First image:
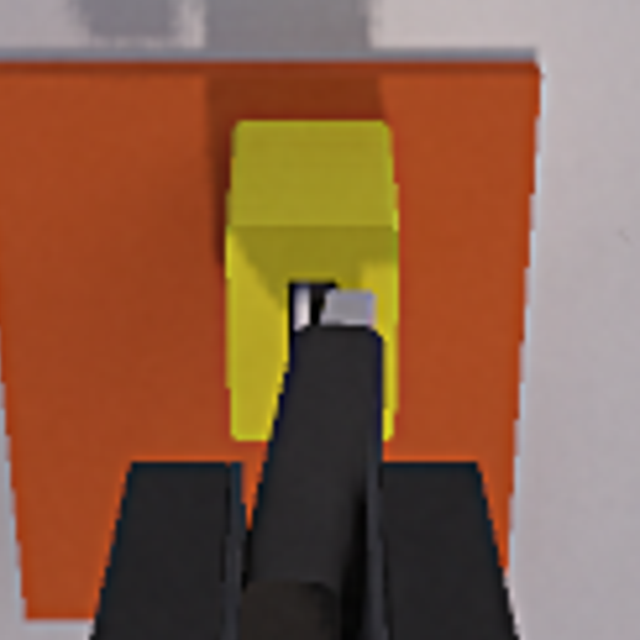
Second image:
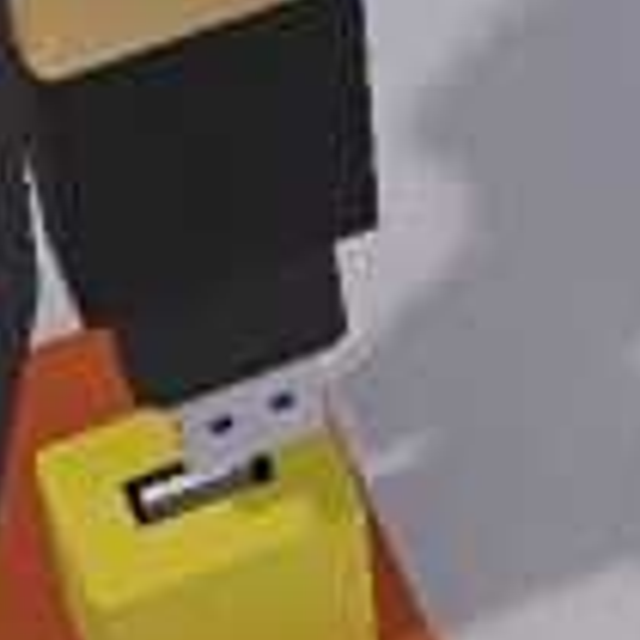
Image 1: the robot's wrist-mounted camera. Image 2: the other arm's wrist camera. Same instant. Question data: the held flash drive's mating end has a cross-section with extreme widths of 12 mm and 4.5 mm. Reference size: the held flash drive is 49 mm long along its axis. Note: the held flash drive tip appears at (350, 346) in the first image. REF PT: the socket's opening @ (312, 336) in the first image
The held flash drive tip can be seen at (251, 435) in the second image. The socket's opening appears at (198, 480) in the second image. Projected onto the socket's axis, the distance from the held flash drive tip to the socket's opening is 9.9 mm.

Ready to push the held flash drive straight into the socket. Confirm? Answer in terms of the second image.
No. Tilt the held flash drive's back end 2° right and 6° towards the camera, pivoting on its tip. Move the held flash drive 4.9 mm left and 2.5 mm away from the camera. Then push it straight in.

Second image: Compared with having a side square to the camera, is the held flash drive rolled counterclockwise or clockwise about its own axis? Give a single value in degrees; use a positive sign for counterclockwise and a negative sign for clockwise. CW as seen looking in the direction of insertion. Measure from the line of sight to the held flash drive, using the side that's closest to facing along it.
11
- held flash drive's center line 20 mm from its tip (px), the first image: (329, 457)
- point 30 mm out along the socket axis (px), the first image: (313, 498)
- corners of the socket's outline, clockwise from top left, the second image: (119, 483), (257, 431), (277, 478), (139, 530)
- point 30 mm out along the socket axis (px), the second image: (166, 284)
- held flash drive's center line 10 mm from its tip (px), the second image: (236, 361)
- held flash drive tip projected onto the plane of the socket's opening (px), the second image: (259, 496)
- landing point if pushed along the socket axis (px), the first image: (348, 298)
